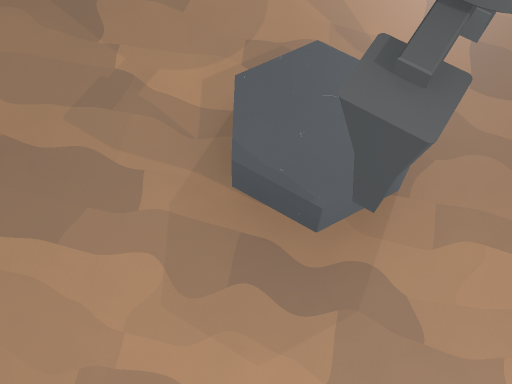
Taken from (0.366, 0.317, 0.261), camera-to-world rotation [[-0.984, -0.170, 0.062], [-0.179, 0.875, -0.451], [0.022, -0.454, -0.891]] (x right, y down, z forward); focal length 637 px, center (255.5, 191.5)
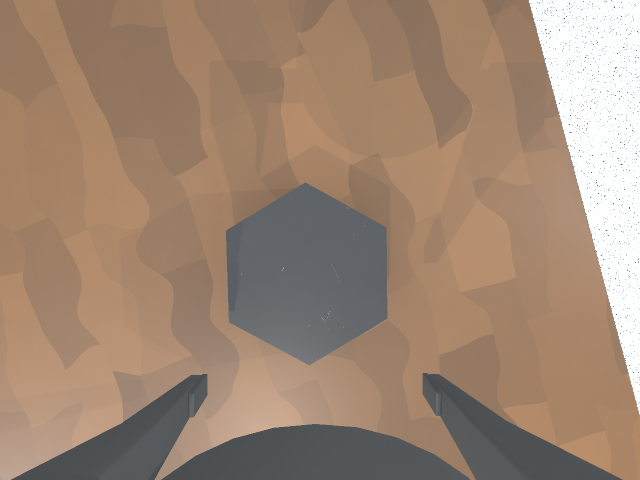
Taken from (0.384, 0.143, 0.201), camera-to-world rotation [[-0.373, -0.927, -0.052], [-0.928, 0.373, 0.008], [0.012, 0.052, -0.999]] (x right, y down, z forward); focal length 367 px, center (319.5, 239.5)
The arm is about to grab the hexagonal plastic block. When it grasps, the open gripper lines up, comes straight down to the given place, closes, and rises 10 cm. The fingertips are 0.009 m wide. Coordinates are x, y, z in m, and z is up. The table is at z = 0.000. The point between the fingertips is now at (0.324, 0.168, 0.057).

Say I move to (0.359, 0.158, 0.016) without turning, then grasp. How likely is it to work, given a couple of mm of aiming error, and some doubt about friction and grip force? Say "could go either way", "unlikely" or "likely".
likely

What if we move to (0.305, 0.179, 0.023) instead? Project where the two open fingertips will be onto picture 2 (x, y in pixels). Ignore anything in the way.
(221, 396) and (395, 396)

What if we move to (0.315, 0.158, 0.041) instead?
(246, 378) and (439, 377)

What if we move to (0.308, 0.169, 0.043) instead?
(226, 404) and (422, 403)

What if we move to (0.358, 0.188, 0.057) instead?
(125, 325) and (343, 324)

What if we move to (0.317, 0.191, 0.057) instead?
(160, 421) and (374, 420)

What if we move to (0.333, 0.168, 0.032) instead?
(215, 343) and (400, 343)
